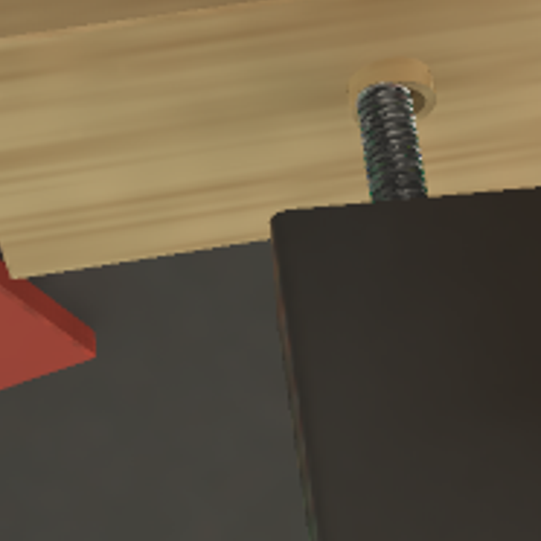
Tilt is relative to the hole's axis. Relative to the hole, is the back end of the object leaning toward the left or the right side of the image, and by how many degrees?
Toward the left side, 4 degrees
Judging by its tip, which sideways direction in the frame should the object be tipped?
Left
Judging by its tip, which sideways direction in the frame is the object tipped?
Right
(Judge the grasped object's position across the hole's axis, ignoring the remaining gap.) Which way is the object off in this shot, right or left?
It's off to the left.
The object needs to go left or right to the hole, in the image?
Right
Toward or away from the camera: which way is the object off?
Toward the camera
